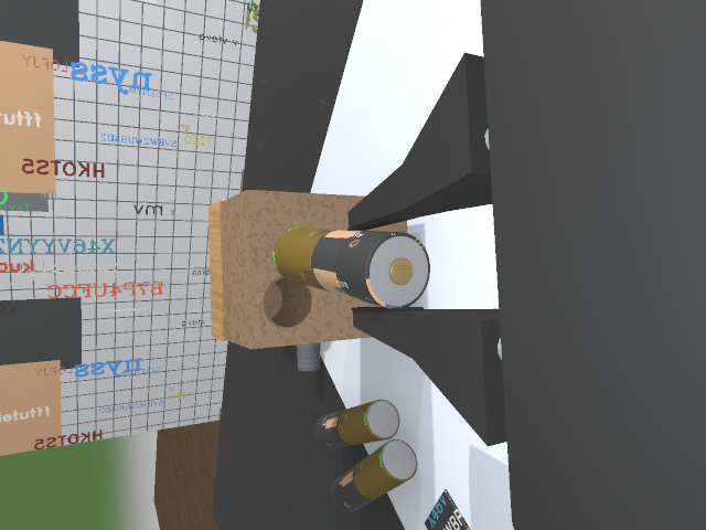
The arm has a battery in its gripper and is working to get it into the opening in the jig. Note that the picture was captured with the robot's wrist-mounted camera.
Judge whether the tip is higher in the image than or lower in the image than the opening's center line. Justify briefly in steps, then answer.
Tip at [298, 254], opening at [290, 302]
Gap along the axis ≈ 23.4 mm
Pushed straight in, it lands at [276, 256]
Its miss has a component of 45.7 px up in the image
Scale that way ≈ 2.33 px/mm
Offset = 45.7 / 2.33 = 19.6 mm
=> Higher
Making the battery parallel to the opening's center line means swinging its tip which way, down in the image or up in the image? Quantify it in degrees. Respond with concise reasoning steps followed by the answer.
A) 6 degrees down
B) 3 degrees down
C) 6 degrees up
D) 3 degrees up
Tip at [298, 254]
50 mm back along its center line: [362, 265]
If it were straight, that would be at [363, 247]
The difference has a component of 17.5 px down in the image
At about 3.3 px/mm, that's 17.5 / 3.3 = 5.3 mm
Its tail end leans asin(5.3 / 50) = 6° that way, so its tip points up in the image
=> A
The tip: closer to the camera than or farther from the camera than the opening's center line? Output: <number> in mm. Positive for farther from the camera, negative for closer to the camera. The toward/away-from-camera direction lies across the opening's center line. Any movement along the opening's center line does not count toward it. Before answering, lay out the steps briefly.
Tip at [298, 254], opening at [290, 302]
Gap along the axis ≈ 23.4 mm
Pushed straight in, it lands at [276, 256]
Its miss has a component of 14.3 px closer to the camera
Scale that way ≈ 2.19 px/mm
Offset = 14.3 / 2.19 = 6.5 mm
=> -6.5
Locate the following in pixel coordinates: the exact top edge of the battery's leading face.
[299, 227]
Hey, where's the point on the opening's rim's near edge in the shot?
[266, 303]
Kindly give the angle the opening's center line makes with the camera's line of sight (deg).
22
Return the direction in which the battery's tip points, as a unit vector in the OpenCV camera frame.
[-0.48, -0.08, 0.87]
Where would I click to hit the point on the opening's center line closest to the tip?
[313, 304]
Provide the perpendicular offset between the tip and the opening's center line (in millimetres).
20.6
